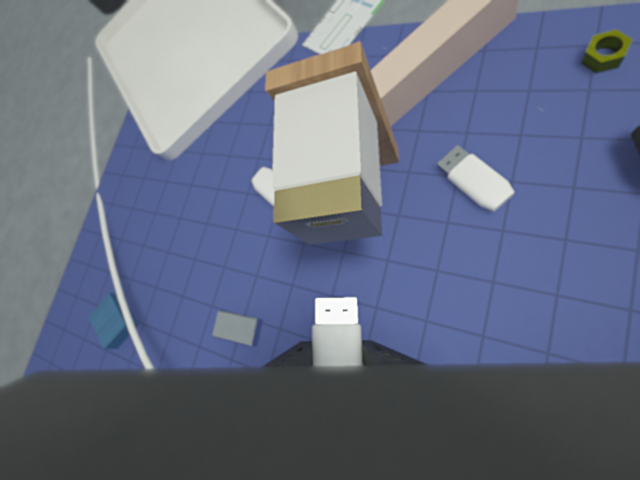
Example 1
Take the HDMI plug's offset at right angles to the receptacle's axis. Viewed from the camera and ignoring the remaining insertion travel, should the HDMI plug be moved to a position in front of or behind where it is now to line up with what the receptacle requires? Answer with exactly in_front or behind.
in_front
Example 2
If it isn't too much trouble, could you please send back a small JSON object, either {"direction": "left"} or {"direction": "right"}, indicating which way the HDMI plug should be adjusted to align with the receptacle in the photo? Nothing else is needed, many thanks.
{"direction": "left"}
